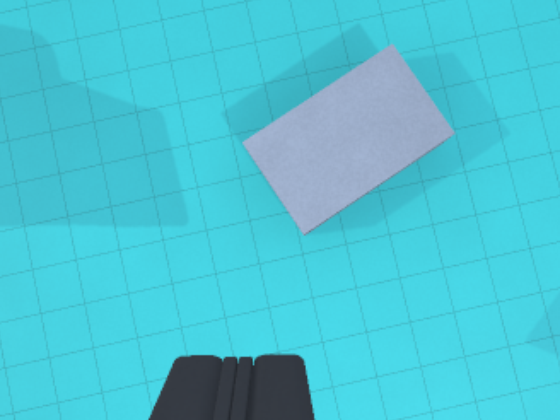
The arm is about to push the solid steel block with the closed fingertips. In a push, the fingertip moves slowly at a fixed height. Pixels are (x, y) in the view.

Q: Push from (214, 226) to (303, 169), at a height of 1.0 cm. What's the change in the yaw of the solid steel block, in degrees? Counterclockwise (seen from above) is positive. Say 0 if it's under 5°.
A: 0

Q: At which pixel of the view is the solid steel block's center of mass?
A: (346, 143)

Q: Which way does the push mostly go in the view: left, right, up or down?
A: right
